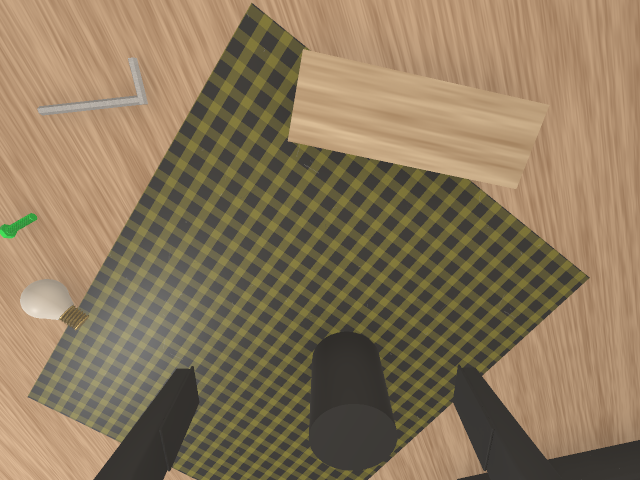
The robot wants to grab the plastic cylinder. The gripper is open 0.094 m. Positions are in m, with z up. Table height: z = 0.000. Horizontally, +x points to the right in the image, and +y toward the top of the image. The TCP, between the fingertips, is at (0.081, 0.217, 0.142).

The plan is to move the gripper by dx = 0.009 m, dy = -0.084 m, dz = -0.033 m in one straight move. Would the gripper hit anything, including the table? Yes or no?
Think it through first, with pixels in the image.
Path of the gripper's tip: (325, 383) to (342, 466)
Height above the table: 0.142 m to 0.109 m
Nothing is in the way.
Answer: No

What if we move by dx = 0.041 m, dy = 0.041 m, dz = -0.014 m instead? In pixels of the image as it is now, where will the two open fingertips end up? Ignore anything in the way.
(308, 267) and (570, 265)

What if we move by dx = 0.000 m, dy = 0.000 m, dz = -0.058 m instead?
(234, 304) and (415, 303)
